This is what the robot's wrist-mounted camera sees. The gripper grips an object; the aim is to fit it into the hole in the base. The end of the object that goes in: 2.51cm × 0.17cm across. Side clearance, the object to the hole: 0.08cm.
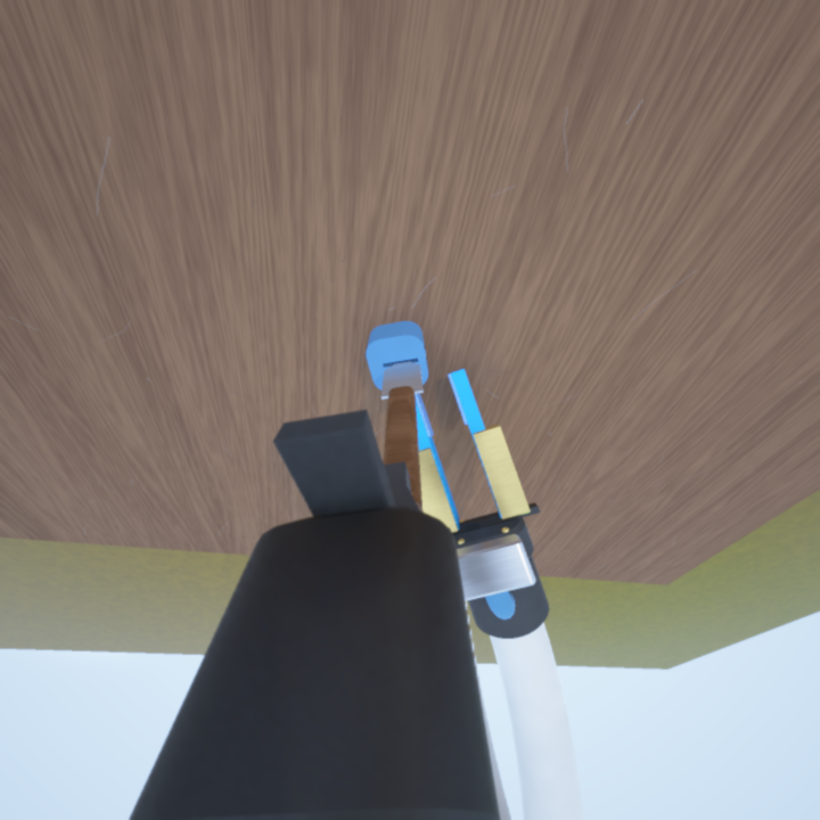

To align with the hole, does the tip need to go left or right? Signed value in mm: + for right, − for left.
-1.2
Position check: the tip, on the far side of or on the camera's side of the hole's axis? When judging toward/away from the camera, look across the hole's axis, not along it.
Camera's side
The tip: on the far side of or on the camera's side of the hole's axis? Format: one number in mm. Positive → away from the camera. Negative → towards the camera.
-6.0
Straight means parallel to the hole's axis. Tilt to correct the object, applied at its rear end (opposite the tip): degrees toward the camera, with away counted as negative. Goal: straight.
-2°
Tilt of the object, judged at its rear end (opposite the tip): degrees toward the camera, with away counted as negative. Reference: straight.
2°
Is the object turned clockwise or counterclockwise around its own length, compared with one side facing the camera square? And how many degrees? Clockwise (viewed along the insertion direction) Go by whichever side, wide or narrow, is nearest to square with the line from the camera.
Counterclockwise, 11 deg
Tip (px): x=402, y=363
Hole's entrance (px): x=400, y=362
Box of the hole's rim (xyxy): [382, 358, 418, 367]
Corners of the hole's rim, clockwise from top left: x=382, y=363, x=417, y=358, x=418, y=361, x=383, y=367
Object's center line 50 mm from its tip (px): x=402, y=403
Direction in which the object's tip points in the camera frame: [-0.02, -0.58, 0.81]
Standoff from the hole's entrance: 11.8 mm
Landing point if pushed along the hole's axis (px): x=402, y=355
